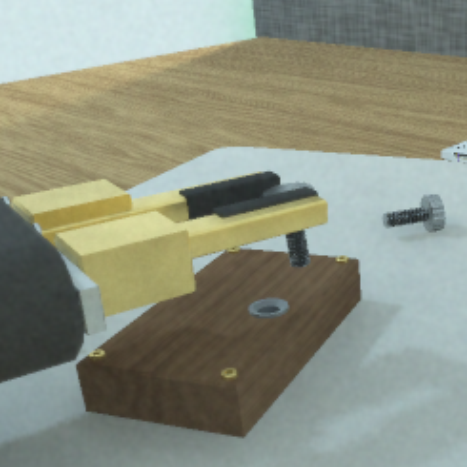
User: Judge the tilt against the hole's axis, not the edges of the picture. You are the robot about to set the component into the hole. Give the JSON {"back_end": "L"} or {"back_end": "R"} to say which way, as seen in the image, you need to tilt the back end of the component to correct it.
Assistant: {"back_end": "R"}
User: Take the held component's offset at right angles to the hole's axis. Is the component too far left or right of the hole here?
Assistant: right
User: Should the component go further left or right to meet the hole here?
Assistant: left
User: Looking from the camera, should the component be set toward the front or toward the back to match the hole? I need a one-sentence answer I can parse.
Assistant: It should be set toward the front.
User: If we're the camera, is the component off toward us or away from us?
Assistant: away from us
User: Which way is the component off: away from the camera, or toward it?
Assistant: away
